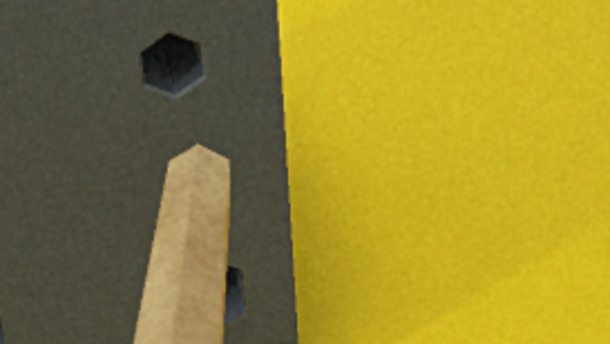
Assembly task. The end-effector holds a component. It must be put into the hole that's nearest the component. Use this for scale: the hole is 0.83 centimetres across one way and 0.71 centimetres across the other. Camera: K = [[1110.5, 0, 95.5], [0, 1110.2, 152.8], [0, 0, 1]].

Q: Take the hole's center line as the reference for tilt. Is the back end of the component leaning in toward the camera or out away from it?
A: toward
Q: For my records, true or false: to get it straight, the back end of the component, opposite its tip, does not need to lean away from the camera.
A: False
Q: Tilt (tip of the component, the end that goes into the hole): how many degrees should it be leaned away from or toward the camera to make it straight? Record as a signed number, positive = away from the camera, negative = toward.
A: -11°
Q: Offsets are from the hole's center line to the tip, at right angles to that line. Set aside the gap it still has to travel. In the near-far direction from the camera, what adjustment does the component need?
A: Move it nearer the camera.
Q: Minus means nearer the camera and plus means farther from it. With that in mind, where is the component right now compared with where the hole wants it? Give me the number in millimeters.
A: +9 mm
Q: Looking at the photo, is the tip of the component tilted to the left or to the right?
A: To the right.
